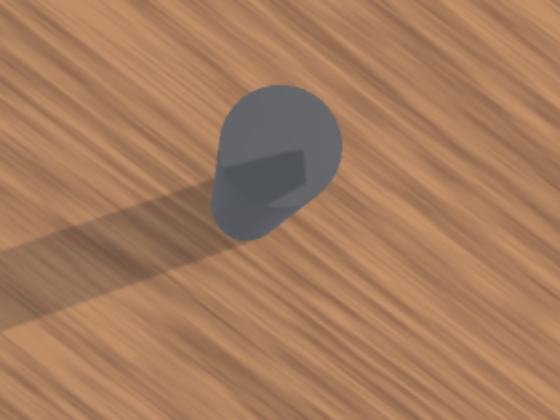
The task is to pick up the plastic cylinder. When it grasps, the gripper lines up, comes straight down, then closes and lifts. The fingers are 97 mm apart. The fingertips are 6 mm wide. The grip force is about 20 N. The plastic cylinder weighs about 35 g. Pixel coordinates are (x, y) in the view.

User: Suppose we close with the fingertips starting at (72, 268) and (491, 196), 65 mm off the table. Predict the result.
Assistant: It slips out as the fingers close.
